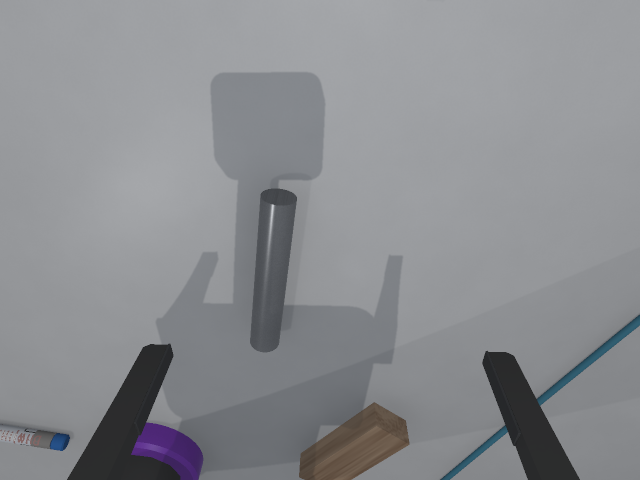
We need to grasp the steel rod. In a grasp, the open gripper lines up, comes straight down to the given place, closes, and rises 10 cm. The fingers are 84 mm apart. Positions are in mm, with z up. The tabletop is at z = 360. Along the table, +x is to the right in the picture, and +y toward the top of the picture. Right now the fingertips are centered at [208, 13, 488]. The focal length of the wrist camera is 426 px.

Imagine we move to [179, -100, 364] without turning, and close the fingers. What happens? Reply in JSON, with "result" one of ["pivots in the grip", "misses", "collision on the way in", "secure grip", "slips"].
{"result": "secure grip"}

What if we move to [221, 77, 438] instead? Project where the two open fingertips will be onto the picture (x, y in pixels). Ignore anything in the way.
[231, 64] and [524, 67]

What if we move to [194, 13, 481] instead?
[131, 330] and [426, 336]

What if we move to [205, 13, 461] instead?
[188, 287] and [448, 292]
